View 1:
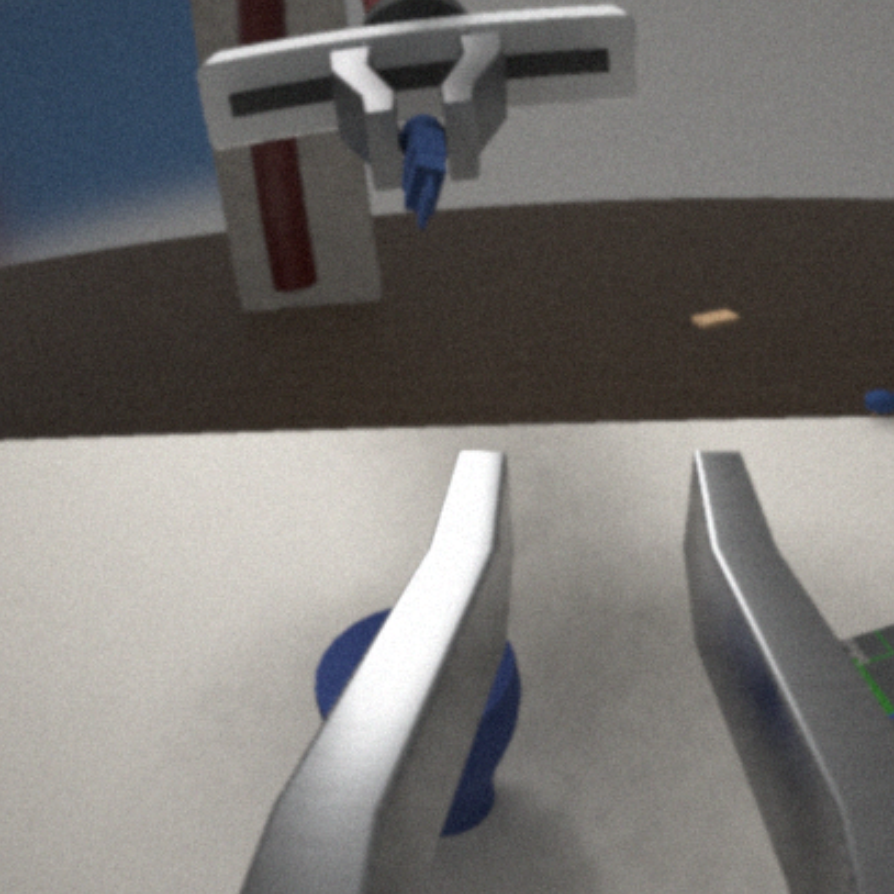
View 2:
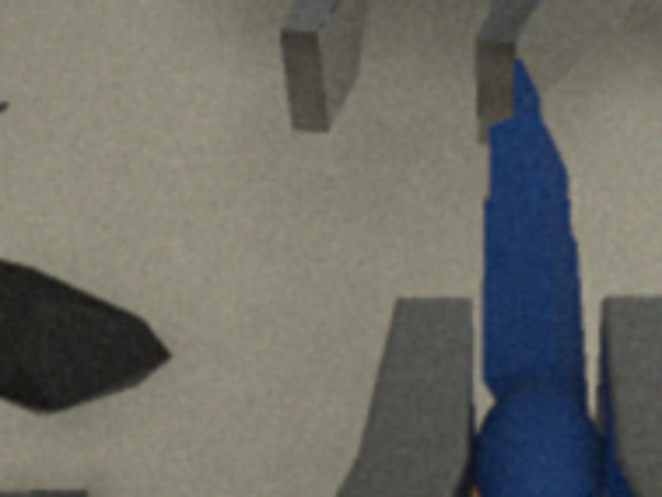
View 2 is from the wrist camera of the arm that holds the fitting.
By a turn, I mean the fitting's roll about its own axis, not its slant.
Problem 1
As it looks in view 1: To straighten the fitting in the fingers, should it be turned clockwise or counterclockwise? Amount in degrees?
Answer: 22° counterclockwise
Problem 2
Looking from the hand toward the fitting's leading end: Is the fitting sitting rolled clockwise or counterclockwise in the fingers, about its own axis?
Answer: counterclockwise
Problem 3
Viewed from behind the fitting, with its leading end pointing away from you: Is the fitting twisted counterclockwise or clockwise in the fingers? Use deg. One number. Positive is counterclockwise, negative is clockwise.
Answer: 22
